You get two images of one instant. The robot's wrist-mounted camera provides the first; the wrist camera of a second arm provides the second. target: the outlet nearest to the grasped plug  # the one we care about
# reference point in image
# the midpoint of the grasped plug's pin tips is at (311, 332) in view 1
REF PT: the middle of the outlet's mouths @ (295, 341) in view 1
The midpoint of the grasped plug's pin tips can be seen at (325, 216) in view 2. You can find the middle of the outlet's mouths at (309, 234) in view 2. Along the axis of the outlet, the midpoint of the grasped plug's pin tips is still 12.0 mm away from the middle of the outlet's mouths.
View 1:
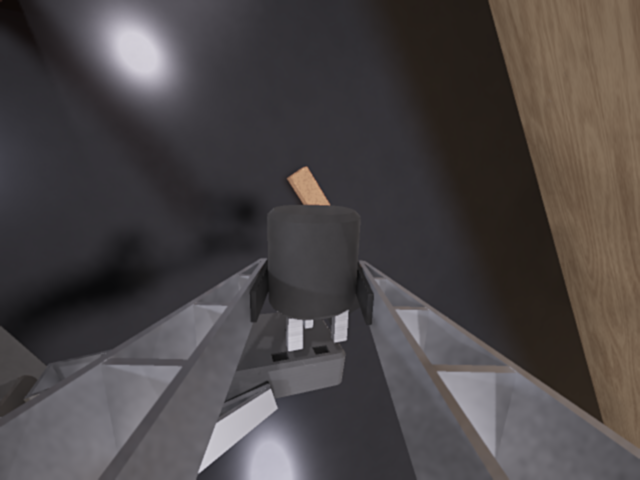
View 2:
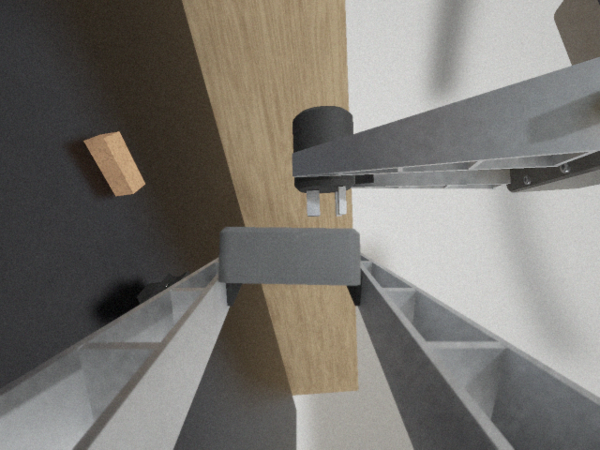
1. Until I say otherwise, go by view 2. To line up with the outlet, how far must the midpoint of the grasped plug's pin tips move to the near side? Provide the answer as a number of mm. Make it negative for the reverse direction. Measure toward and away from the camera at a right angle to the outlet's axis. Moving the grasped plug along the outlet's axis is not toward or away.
+4.4
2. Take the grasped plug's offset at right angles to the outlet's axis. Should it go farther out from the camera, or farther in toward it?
Farther in toward the camera, 4.4 mm.
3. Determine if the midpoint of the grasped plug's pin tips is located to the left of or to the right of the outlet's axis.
right
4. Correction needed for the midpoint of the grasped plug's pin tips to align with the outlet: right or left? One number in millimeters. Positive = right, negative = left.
-9.9
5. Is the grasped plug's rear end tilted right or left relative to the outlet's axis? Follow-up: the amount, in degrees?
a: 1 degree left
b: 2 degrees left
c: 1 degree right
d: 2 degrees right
b
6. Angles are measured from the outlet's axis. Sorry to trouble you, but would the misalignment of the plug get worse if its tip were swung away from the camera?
Yes
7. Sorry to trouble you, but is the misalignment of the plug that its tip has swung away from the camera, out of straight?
Yes
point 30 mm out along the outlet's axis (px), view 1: (300, 291)
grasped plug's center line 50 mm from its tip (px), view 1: (313, 235)
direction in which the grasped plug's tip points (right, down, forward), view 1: [-0.03, 0.97, 0.24]
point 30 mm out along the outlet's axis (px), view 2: (310, 186)
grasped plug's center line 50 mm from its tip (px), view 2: (322, 137)
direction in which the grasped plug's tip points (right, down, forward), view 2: [0.03, 1.00, -0.02]
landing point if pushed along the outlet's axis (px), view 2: (325, 234)
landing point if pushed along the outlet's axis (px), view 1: (308, 352)
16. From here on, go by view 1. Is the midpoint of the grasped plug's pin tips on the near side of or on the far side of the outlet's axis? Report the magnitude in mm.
near side, 7.9 mm
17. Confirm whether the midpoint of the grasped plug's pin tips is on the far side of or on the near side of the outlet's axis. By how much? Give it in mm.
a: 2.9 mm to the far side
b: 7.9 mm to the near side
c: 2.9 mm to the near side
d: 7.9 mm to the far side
b
